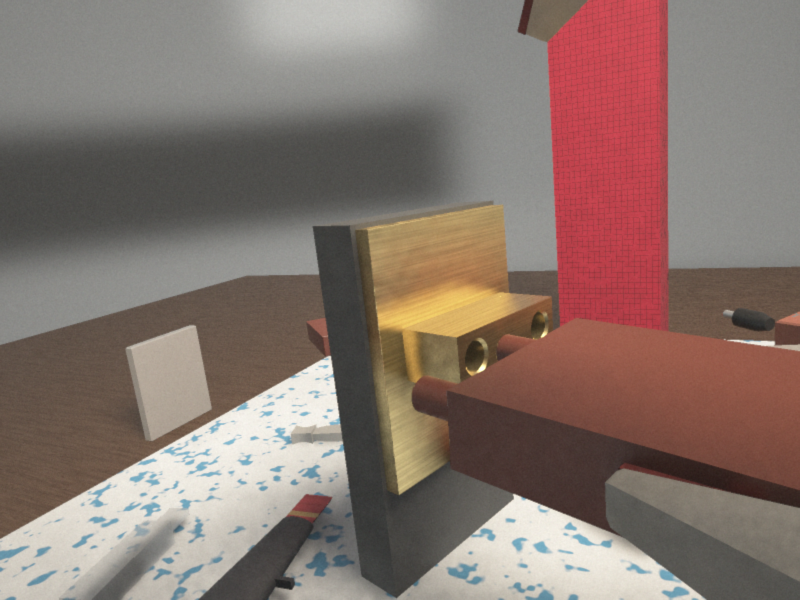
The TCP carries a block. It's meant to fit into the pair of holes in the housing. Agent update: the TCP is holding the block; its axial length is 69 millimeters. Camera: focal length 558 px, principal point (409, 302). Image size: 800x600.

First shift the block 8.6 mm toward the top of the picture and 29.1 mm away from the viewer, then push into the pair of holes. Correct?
Not yet. Tilt the block's back end 2° toward the top of the picture and 3° toward the viewer, pivoting on its leading end. Then make that move, and guide it straight in.
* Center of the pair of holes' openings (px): (510, 340)
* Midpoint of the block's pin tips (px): (465, 369)
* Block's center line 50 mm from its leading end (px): (720, 431)
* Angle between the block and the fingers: 4°
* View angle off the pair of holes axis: 57°
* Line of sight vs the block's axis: 56°
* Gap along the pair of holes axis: 8.7 mm
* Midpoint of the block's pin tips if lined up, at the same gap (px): (539, 344)
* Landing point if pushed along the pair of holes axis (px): (435, 363)
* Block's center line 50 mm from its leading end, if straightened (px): (718, 420)
